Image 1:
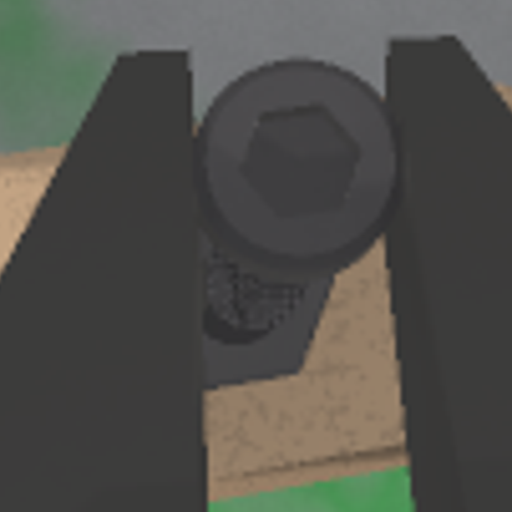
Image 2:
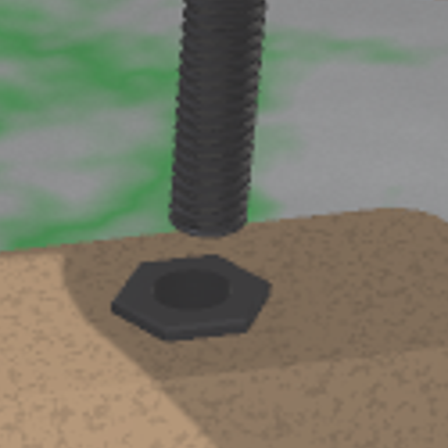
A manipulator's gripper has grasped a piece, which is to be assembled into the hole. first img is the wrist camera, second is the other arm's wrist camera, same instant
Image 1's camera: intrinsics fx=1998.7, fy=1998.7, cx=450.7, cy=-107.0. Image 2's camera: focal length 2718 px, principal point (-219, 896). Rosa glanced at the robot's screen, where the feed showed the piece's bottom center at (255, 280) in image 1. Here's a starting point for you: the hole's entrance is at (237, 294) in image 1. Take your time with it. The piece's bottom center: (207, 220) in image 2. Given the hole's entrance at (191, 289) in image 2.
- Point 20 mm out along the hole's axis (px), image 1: (237, 259)
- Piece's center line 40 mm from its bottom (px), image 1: (291, 187)
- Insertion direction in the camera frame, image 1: [-0.10, 0.32, 0.94]
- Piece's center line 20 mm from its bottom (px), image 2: (223, 27)
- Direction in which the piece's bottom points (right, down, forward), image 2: [0.03, 0.75, 0.66]
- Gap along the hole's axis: 7.5 mm
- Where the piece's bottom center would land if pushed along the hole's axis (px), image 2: (205, 288)
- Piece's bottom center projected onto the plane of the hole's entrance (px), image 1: (254, 293)

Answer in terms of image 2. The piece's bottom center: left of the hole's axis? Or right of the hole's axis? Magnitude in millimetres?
Right, 1.4 mm

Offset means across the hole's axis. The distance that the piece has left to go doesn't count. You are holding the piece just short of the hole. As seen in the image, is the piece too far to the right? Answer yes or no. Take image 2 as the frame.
Yes
